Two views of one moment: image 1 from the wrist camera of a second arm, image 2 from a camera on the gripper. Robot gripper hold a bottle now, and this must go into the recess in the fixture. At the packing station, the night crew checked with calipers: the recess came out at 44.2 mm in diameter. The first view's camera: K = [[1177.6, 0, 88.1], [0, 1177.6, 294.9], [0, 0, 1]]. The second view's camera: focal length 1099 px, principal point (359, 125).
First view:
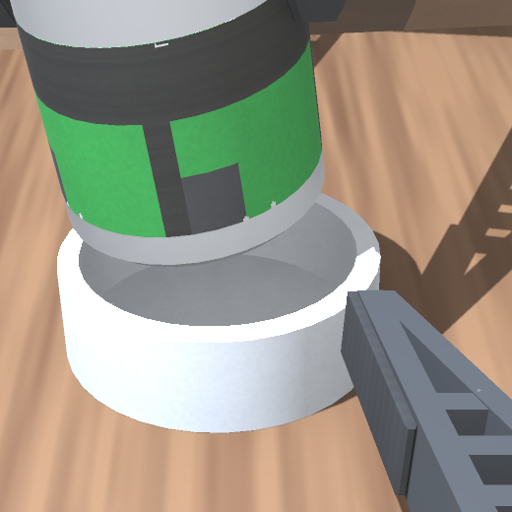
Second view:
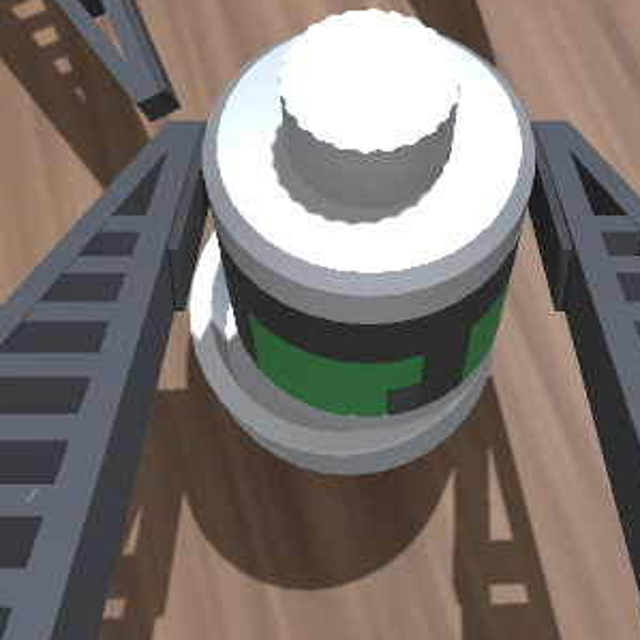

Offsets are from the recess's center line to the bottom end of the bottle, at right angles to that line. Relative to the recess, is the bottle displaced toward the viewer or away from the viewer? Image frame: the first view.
Away from the viewer

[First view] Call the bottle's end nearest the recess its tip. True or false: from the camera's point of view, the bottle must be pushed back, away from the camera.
False

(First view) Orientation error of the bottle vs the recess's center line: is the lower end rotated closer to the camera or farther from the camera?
Farther

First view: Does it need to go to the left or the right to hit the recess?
right
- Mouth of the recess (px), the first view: (215, 248)
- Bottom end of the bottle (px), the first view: (196, 196)
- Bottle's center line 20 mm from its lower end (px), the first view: (175, 86)
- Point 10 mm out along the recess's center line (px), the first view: (213, 193)
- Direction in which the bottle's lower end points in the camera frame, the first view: [0.21, 0.77, 0.60]
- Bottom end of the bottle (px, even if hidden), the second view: (366, 306)
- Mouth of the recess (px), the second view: (342, 296)
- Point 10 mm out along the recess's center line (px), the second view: (336, 275)
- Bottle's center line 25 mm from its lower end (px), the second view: (367, 227)
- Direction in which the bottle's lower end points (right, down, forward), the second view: [0.00, 0.58, 0.82]
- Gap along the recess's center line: 6.8 mm
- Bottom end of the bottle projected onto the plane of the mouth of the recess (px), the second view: (369, 320)
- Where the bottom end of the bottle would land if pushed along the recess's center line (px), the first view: (197, 232)
